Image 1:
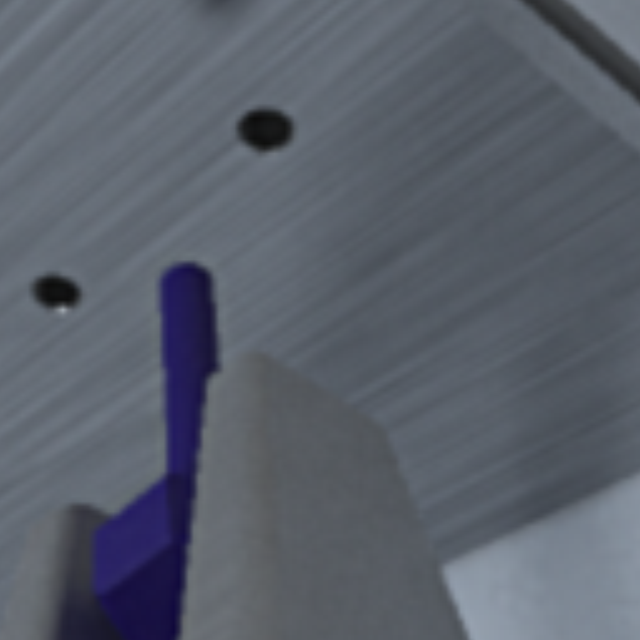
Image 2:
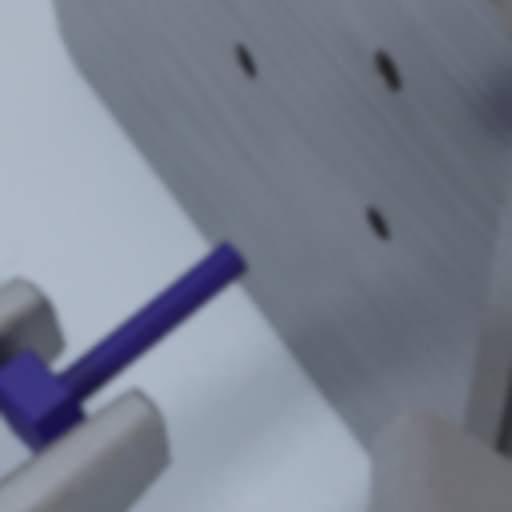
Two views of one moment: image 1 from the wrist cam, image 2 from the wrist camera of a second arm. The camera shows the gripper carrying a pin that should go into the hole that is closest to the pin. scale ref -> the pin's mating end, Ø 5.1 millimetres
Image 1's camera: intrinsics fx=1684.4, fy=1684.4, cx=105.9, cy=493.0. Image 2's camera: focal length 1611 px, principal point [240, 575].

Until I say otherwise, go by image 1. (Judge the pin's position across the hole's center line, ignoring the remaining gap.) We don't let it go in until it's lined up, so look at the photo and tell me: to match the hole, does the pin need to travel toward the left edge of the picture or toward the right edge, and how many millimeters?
Toward the right edge, 6 mm
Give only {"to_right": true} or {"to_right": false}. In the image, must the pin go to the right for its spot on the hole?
{"to_right": true}
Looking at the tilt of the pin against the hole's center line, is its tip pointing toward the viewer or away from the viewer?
Away
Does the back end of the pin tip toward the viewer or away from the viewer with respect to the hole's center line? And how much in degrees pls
7° toward
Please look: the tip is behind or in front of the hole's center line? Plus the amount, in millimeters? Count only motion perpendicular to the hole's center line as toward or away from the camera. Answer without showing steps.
0 mm
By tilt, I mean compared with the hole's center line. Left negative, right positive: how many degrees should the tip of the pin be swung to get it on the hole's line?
7°
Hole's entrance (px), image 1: [265, 131]
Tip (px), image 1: [186, 283]
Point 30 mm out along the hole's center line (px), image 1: [245, 363]
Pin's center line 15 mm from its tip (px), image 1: [193, 398]
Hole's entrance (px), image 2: [377, 224]
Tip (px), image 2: [235, 256]
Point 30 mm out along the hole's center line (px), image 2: [196, 328]
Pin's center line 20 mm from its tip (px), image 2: [124, 346]
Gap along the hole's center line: 21 mm
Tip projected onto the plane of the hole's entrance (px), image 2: [362, 184]
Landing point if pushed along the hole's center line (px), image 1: [204, 129]
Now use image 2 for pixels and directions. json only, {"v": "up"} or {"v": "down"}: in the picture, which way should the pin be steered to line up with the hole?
{"v": "down"}
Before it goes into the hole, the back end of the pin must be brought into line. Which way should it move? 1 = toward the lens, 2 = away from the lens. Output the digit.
2
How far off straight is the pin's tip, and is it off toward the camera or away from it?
3°, away from the camera
